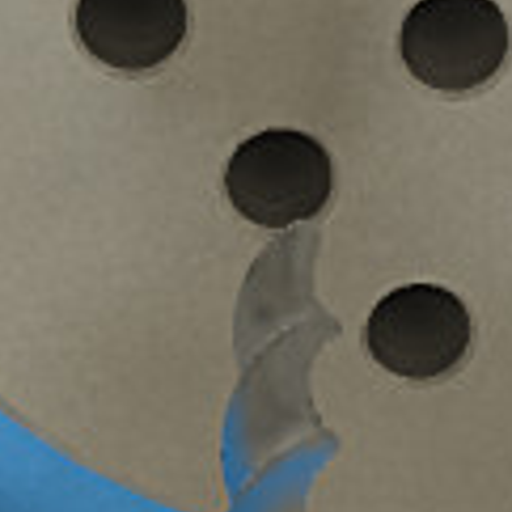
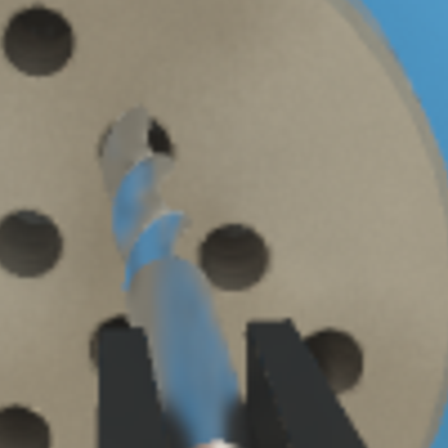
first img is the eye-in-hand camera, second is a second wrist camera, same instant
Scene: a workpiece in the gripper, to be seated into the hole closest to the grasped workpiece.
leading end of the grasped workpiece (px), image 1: (291, 263)
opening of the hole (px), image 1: (279, 181)
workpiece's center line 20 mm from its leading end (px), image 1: (285, 368)
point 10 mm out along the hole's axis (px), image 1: (287, 232)
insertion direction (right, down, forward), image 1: [-0.08, -0.42, 0.90]
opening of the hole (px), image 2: (136, 152)
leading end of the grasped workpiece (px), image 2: (130, 137)
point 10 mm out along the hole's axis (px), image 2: (135, 173)
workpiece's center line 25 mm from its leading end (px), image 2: (146, 202)
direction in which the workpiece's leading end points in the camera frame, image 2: [-0.05, -0.25, 0.97]
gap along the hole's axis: 7.6 mm
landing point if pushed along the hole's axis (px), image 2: (132, 122)
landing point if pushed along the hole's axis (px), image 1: (285, 224)

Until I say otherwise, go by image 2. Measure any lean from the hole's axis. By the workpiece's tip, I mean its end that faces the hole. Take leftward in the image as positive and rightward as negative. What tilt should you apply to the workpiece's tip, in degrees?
-5°

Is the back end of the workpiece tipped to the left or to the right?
right

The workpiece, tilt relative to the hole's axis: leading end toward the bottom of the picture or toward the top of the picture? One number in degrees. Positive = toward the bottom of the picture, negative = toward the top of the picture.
-2

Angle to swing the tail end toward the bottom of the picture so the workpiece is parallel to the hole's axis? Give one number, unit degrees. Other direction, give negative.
-2

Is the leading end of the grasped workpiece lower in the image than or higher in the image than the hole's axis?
higher

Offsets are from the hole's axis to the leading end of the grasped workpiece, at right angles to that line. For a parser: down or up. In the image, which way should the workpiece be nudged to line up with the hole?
down

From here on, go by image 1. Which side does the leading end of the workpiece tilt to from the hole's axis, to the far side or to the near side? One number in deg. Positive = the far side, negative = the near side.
3
